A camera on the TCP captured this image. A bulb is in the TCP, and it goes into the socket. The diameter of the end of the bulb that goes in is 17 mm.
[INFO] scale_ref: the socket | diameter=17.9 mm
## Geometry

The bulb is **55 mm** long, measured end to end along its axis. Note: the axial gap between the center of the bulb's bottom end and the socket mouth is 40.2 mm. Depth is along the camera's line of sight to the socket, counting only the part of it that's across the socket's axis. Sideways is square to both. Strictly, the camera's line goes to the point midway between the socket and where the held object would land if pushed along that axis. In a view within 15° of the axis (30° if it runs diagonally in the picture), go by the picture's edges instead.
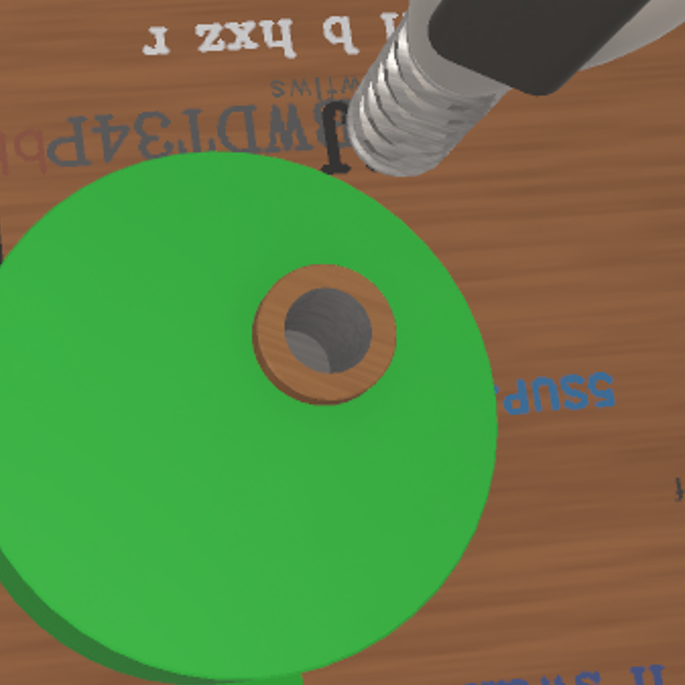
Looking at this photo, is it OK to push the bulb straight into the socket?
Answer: No. Tilt the bulb's upper end 5° away from the viewer, pivoting on its lower end. Move the bulb 13.5 mm to the right and 2.1 mm toward the viewer. Then guide it straight in.
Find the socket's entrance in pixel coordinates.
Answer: [328, 330]
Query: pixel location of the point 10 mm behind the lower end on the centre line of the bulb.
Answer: [441, 71]
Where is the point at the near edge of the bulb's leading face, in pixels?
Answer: [366, 163]
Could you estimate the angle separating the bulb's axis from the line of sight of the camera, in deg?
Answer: 42°
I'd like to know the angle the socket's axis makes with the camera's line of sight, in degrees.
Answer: 37°
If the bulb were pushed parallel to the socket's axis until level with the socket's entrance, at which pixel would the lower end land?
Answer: [282, 280]
